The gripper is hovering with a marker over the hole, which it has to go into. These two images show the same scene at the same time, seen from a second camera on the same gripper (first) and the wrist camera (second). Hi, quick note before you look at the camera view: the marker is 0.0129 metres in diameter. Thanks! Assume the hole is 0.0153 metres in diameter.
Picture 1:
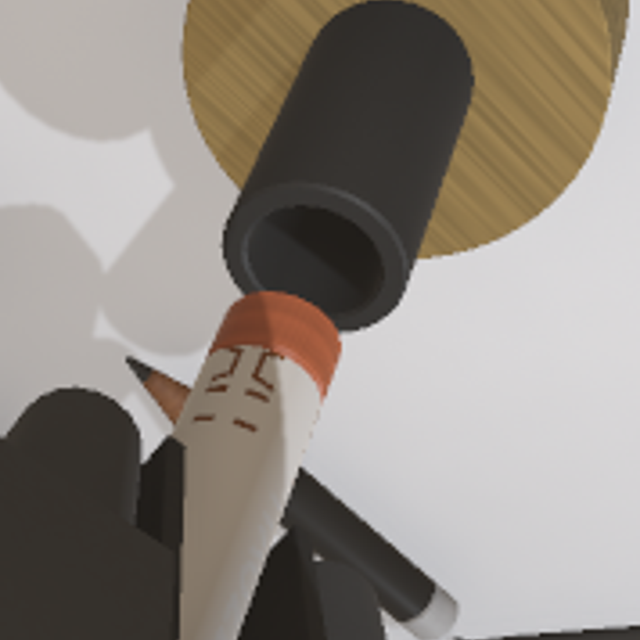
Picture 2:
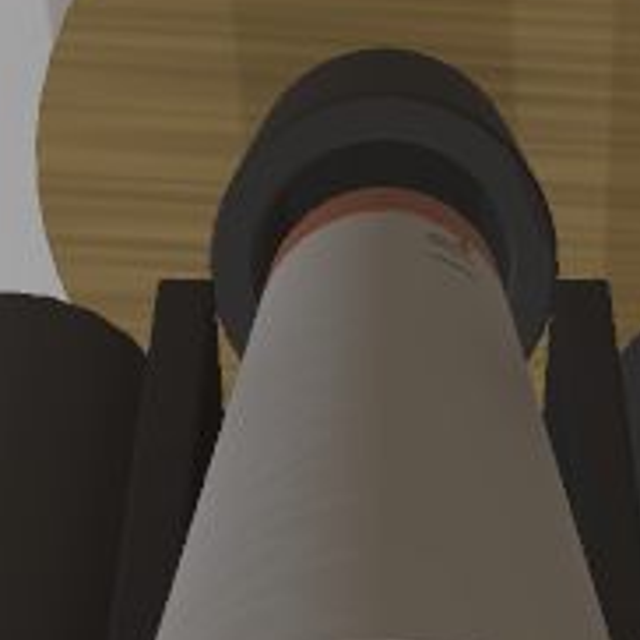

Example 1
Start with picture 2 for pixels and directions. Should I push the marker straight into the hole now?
Yes. It's lined up and straight, so slide it straight in.
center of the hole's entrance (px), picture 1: (311, 265)
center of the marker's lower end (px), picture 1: (284, 332)
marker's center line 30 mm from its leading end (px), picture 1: (190, 560)
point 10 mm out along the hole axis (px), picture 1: (285, 329)
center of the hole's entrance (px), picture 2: (384, 266)
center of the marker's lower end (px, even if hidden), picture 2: (384, 301)
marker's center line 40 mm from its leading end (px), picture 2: (383, 560)
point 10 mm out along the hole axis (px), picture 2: (384, 301)
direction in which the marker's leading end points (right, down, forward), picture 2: [0.00, -0.14, 0.99]
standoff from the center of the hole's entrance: 10.3 mm
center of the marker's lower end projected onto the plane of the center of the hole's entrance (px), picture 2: (384, 265)
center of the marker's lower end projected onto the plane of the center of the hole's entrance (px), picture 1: (311, 265)
